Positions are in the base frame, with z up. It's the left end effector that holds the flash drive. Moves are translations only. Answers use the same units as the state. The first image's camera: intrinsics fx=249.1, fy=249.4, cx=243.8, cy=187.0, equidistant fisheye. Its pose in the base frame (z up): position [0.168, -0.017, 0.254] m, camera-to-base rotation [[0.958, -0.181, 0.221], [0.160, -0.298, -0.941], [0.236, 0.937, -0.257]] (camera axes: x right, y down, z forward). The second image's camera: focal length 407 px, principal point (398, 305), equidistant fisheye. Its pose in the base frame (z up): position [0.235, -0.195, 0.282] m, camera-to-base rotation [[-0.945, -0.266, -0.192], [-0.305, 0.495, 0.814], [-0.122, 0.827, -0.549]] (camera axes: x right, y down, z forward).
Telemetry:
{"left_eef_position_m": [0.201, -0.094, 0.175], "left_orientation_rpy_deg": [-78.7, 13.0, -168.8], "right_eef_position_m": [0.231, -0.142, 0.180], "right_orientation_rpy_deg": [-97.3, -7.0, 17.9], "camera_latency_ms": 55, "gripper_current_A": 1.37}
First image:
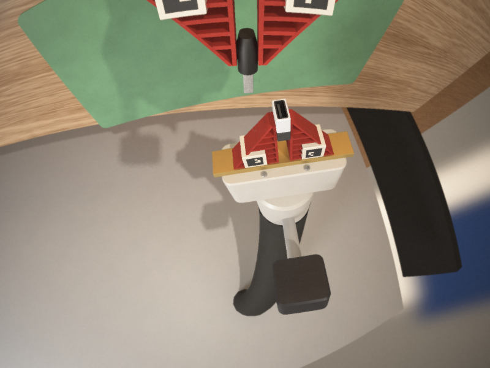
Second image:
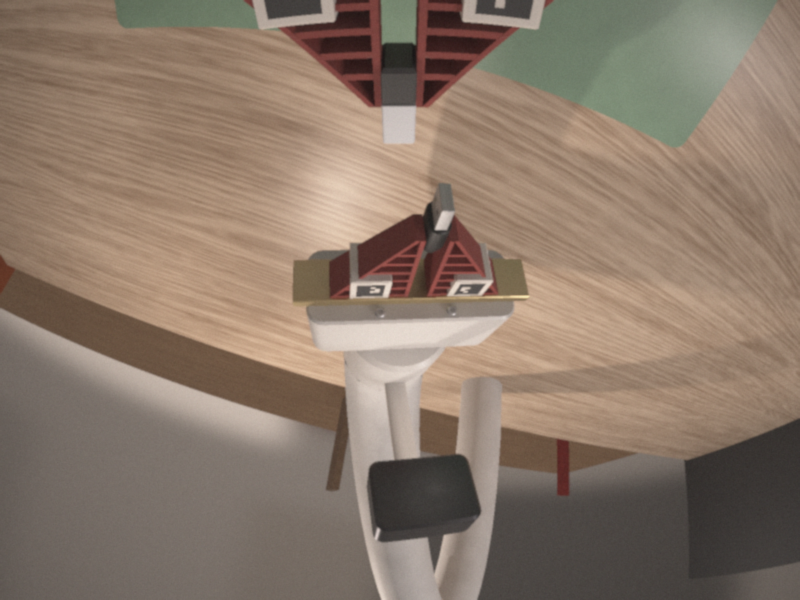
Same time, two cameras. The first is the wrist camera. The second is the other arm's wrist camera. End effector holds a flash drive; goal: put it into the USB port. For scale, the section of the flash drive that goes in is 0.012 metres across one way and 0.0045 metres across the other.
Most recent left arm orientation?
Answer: [-78.7, 13.0, -168.8]
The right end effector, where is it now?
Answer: [0.231, -0.142, 0.180]
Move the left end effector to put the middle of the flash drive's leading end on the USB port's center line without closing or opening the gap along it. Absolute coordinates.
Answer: [0.217, -0.089, 0.174]
